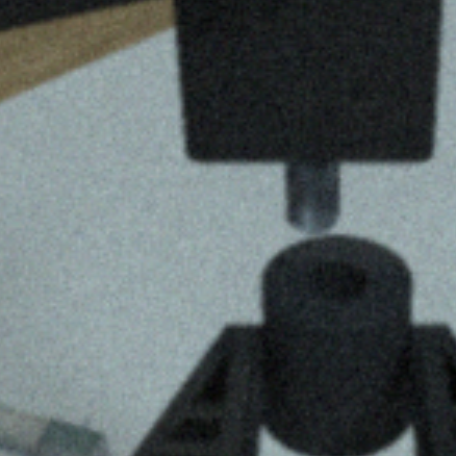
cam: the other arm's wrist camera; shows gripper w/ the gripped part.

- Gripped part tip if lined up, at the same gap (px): (336, 217)
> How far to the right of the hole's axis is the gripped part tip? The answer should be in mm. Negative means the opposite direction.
-3.5
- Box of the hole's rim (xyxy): [305, 259, 368, 298]
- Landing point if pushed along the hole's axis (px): (313, 278)
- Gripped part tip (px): (313, 216)
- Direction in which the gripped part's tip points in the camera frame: [-0.02, 0.69, 0.73]
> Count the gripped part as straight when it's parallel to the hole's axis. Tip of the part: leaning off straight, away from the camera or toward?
Away
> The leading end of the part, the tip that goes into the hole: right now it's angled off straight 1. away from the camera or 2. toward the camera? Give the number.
1
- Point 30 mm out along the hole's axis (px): (337, 107)
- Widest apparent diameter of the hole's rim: 63 px
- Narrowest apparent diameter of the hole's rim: 39 px
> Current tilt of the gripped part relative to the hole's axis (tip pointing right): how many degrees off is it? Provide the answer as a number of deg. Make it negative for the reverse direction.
0.0
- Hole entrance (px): (336, 278)
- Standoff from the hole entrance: 11.4 mm
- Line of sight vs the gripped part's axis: 47.1°
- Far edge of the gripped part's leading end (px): (313, 199)
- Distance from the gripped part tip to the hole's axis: 3.5 mm
